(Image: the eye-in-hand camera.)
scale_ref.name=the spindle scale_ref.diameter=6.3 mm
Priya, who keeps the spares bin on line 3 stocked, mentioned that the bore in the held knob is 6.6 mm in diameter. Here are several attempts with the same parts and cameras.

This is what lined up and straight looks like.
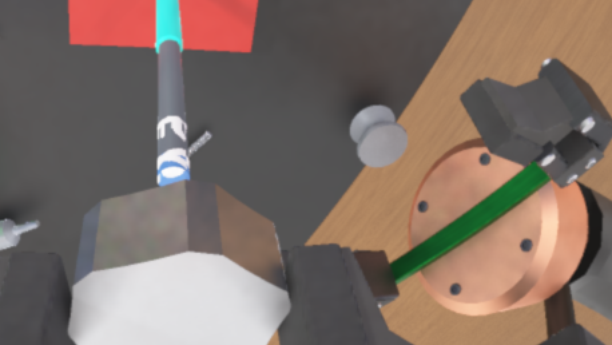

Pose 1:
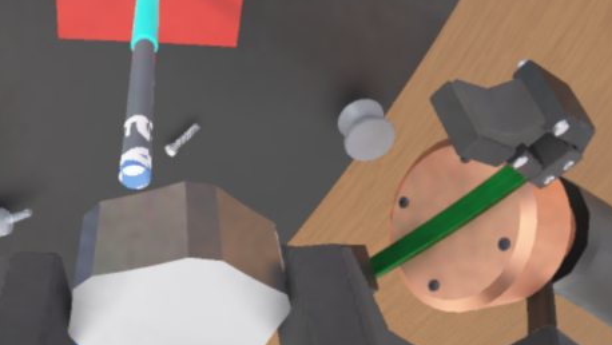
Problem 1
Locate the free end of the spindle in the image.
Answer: (134, 179)

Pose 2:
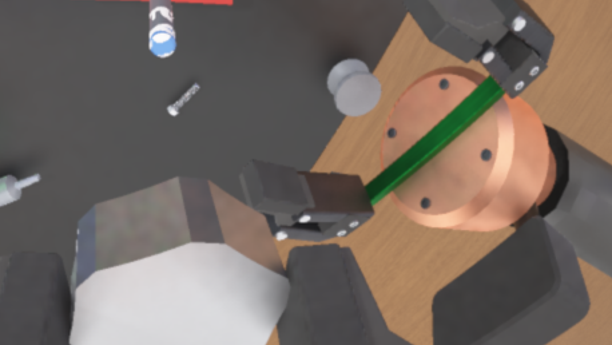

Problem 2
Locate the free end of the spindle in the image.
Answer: (162, 46)

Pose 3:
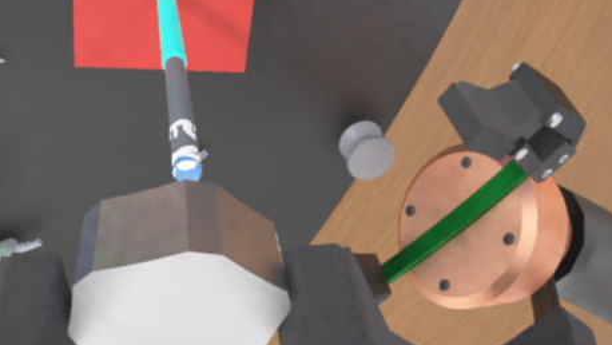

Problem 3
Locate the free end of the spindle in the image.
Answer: (187, 174)

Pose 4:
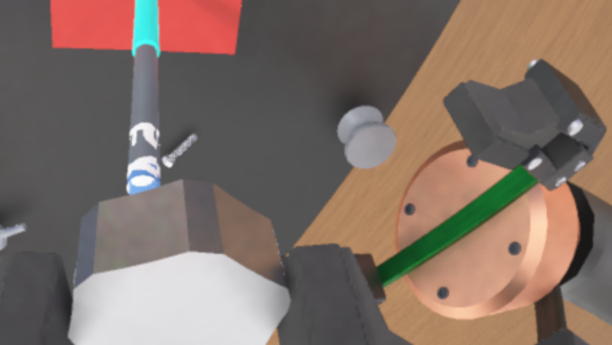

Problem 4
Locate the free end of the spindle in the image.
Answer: (143, 190)

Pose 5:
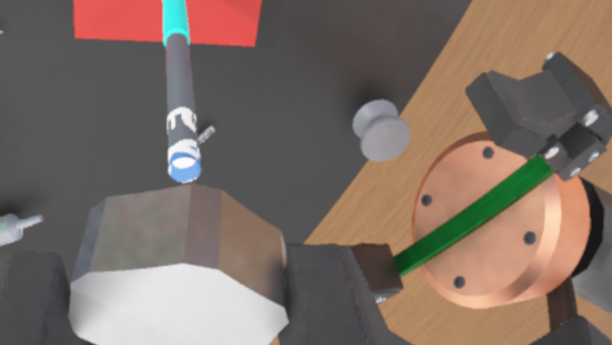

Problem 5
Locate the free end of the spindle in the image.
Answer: (184, 172)

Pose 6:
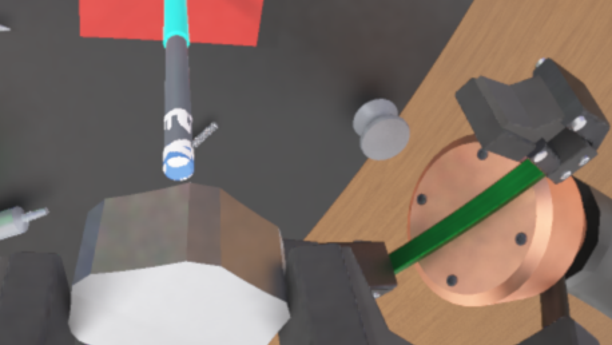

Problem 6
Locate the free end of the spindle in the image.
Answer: (178, 171)

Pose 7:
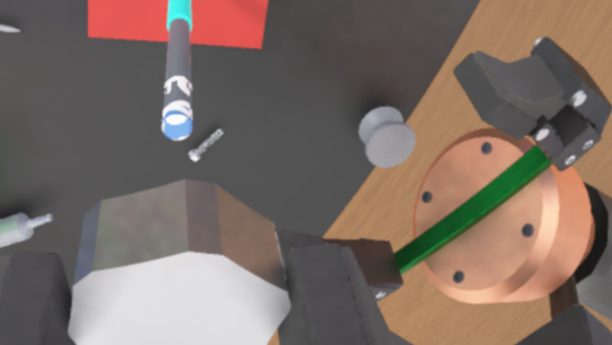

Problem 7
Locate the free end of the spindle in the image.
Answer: (177, 129)
